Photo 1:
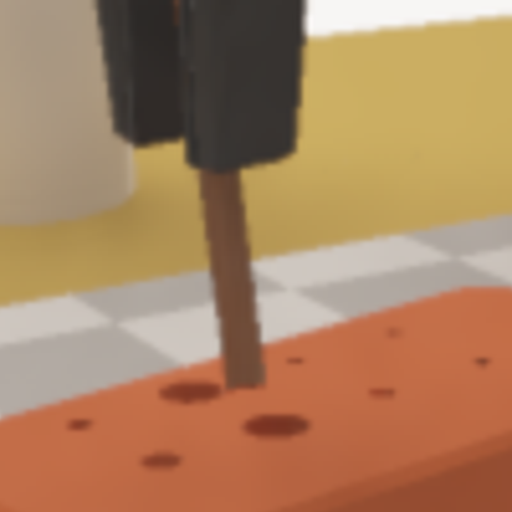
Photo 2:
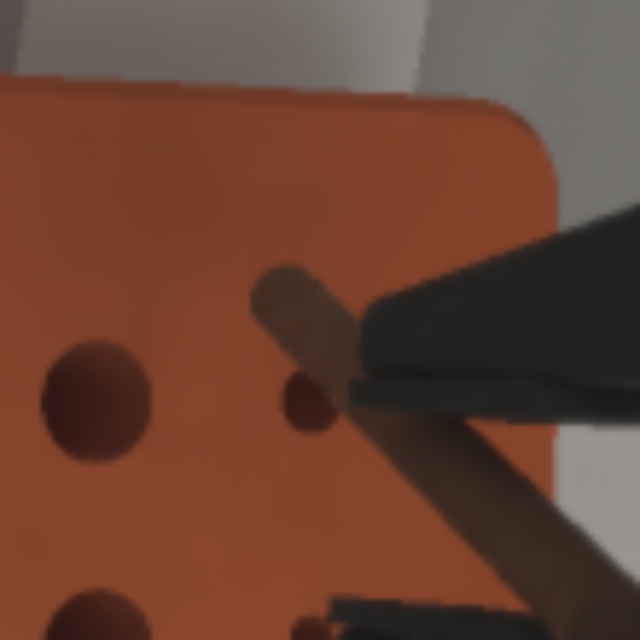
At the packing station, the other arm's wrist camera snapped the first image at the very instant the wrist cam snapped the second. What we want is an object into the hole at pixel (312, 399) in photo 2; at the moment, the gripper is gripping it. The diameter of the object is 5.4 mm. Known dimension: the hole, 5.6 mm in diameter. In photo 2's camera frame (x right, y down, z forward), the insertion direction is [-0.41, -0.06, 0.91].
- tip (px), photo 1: (246, 387)
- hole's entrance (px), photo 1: (161, 461)
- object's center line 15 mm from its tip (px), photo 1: (230, 265)
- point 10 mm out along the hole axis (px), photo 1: (157, 385)
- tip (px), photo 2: (283, 298)
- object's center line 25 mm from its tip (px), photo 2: (413, 427)
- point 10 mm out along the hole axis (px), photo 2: (381, 401)
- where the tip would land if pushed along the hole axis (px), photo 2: (220, 301)
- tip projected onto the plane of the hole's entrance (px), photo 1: (249, 460)
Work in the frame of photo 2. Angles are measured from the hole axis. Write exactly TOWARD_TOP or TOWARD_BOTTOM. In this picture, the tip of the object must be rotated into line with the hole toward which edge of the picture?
TOWARD_BOTTOM
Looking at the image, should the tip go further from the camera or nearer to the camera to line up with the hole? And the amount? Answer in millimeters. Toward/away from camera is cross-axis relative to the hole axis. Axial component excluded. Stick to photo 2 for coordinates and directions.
8 mm further
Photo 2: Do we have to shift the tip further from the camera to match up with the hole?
yes
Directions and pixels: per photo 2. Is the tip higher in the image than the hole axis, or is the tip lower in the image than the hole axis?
higher
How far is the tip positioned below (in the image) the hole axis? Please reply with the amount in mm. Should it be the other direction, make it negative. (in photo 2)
-8
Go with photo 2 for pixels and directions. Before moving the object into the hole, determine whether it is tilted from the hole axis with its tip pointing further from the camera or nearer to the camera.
further
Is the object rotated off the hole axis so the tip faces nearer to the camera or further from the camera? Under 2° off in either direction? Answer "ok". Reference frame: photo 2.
further
